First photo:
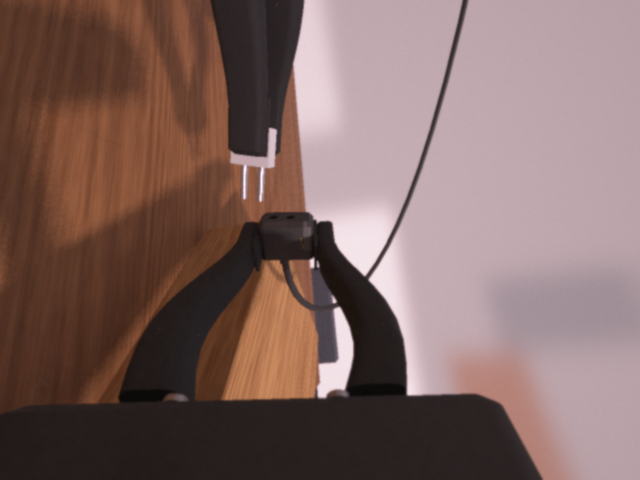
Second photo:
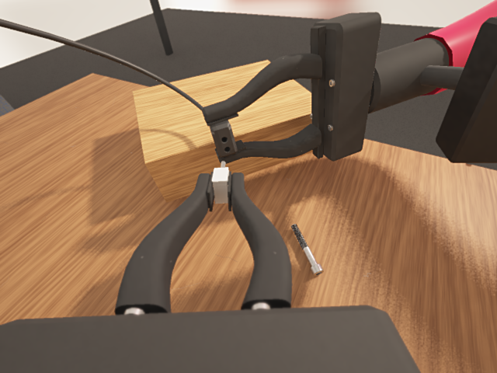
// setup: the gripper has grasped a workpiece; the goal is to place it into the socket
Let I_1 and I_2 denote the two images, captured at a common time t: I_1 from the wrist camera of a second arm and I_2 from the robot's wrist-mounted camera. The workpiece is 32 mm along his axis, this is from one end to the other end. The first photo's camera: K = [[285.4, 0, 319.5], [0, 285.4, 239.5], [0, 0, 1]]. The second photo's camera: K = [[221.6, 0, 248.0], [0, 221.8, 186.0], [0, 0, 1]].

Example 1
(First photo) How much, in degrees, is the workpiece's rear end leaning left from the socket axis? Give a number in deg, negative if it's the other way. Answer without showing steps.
-9
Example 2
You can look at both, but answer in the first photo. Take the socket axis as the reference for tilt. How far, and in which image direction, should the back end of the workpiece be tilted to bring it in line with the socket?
9° to the left
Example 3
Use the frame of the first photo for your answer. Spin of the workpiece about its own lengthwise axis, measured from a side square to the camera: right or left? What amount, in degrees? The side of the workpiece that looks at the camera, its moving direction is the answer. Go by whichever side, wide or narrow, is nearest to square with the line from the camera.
Left, 20°
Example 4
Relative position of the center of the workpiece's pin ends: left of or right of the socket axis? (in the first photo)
Left
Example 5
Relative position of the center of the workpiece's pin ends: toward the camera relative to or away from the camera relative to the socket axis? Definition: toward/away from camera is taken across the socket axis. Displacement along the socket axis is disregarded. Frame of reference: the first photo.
Away
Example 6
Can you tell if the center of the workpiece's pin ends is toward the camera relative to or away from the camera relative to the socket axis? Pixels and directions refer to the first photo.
Away
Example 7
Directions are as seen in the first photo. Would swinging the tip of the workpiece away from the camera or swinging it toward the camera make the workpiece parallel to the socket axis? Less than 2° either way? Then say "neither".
Away
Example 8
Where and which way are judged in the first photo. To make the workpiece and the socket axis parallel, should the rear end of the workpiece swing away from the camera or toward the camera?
Toward
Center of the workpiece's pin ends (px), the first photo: (251, 199)
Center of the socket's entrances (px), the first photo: (281, 216)
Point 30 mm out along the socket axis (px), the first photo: (276, 149)
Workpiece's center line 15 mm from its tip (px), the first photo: (252, 166)
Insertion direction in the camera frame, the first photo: [0.00, 0.87, 0.49]
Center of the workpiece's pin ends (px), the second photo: (223, 168)
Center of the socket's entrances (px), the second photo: (226, 144)
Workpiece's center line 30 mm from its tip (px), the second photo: (221, 190)
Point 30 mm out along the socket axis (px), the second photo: (234, 166)
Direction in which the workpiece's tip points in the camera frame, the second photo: [-0.04, -0.54, 0.84]
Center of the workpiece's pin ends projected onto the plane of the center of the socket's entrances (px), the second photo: (222, 163)
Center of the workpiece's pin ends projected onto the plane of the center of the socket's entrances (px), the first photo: (253, 211)
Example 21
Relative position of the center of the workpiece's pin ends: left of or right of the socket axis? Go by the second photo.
Left
